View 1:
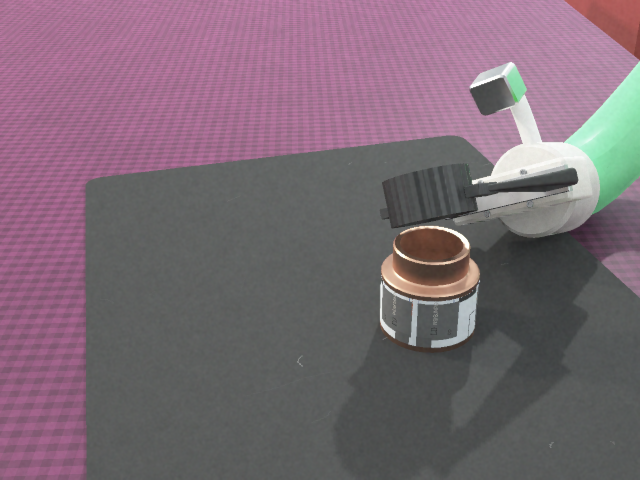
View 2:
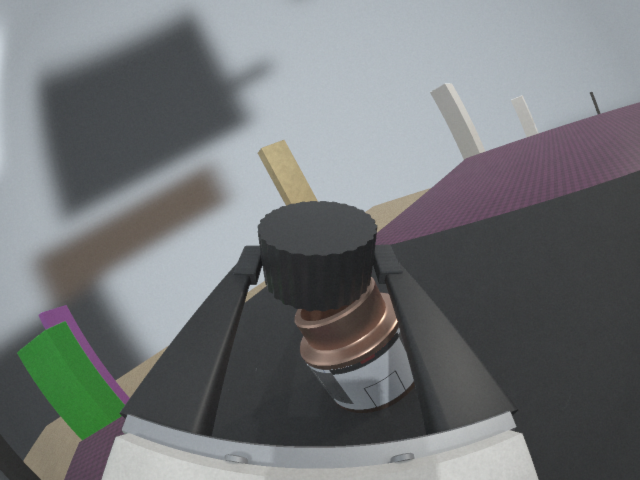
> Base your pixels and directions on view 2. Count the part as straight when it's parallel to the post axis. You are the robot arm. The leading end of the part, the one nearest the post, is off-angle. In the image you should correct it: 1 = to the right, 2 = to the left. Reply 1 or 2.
1
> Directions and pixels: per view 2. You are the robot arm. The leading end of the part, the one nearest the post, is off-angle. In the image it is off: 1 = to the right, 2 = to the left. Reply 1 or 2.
2
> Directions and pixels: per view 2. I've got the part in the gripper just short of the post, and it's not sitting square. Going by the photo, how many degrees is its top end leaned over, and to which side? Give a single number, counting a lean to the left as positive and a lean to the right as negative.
-23°
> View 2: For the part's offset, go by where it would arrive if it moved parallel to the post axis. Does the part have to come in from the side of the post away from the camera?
No
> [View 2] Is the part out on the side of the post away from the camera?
No
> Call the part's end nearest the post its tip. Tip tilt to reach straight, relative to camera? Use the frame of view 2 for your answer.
25° toward the camera.
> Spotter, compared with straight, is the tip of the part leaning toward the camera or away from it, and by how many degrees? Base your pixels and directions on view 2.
Away from the camera, 25°
